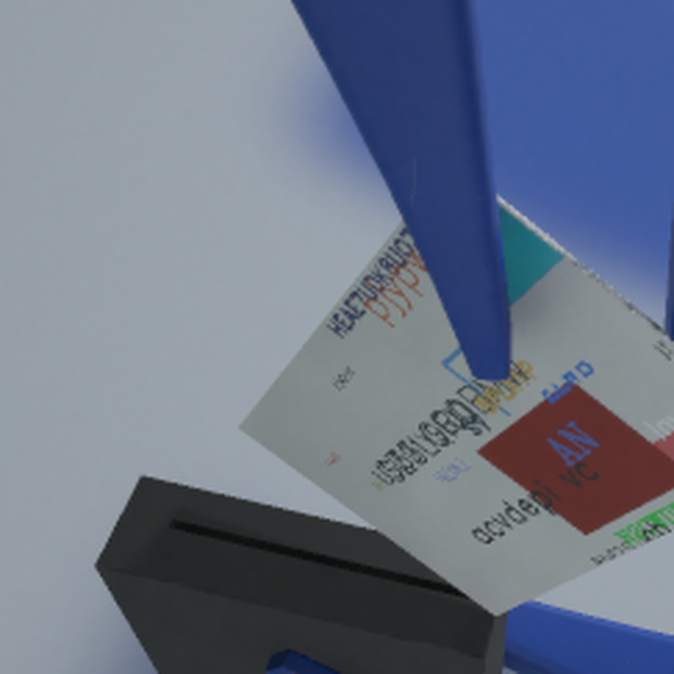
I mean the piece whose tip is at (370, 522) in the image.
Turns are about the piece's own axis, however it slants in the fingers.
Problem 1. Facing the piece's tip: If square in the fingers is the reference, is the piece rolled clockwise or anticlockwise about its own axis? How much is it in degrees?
28.9° anticlockwise

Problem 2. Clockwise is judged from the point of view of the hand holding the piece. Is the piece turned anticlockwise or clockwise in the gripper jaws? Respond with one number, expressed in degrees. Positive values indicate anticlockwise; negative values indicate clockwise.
-28.9

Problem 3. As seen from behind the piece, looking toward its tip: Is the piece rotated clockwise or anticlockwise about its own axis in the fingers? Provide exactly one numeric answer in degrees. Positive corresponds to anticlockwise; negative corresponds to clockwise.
-28.9
